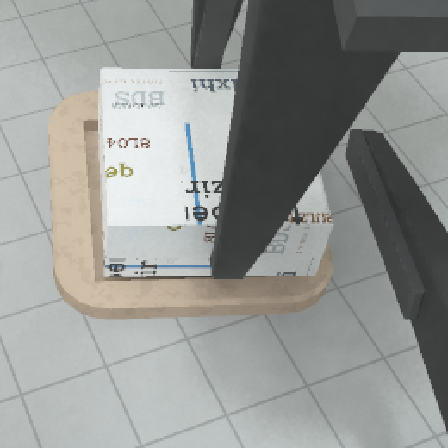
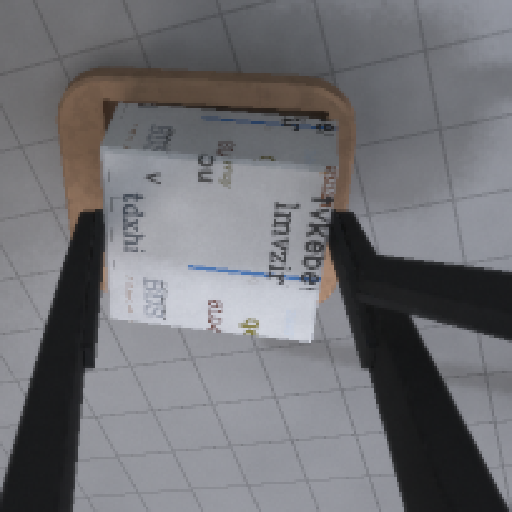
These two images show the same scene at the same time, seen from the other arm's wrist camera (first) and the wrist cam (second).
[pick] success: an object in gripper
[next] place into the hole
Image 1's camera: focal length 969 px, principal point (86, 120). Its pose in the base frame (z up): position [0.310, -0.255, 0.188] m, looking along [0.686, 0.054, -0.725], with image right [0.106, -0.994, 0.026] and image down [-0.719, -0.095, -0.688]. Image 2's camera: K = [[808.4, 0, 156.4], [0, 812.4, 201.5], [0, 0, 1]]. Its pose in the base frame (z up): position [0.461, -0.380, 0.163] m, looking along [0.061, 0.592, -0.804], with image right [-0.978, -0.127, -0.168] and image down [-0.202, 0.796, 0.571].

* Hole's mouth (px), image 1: (191, 192)
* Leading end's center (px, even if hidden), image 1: (199, 195)
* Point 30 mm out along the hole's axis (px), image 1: (205, 105)
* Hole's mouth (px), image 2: (212, 199)
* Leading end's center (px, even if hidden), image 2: (221, 198)
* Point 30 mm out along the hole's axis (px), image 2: (195, 282)
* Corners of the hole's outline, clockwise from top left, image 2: (102, 99), (328, 111), (310, 288), (115, 271)
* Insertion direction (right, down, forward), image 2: [0.17, -0.57, 0.80]
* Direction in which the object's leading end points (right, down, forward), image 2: [0.17, -0.57, 0.80]
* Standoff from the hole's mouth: 1.6 mm
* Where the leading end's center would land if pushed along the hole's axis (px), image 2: (222, 194)
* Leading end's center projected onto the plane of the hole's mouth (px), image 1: (198, 199)

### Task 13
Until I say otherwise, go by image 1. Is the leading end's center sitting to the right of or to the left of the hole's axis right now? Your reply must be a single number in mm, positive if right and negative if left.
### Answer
+2.0

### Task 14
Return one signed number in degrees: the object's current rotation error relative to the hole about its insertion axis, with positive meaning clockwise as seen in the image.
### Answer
2

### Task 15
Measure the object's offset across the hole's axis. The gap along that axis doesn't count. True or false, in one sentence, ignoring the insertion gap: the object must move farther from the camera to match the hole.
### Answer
True, it must move farther from the camera.

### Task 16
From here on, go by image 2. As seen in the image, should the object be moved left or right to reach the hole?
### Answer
Left

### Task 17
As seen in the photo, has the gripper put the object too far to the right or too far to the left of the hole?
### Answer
It has put it too far to the right.
